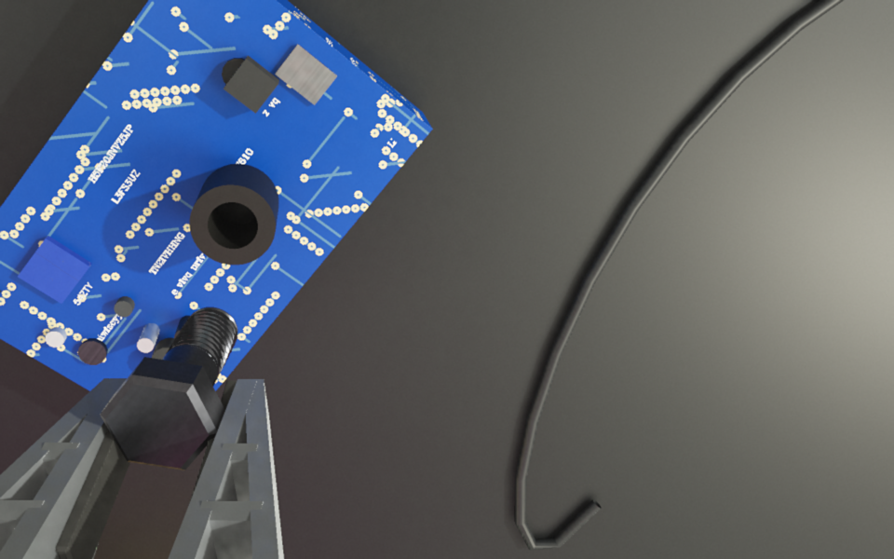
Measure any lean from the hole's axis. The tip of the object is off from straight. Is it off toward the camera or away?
toward

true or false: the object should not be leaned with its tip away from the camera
false

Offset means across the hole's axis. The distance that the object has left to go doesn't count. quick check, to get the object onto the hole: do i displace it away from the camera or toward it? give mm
toward the camera, 3.0 mm

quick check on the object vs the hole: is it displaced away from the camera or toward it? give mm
away from the camera, 3.0 mm

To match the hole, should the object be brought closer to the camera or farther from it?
Closer

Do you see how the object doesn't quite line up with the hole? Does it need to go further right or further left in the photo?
It needs to go further left.

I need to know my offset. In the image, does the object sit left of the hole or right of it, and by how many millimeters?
Right of it, 1.3 mm

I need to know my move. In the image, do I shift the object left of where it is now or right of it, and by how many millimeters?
Left of it, 1.3 mm

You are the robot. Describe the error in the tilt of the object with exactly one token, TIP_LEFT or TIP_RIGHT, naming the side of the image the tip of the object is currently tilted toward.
TIP_RIGHT

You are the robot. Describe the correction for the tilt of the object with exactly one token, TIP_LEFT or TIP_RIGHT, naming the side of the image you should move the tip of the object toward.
TIP_LEFT
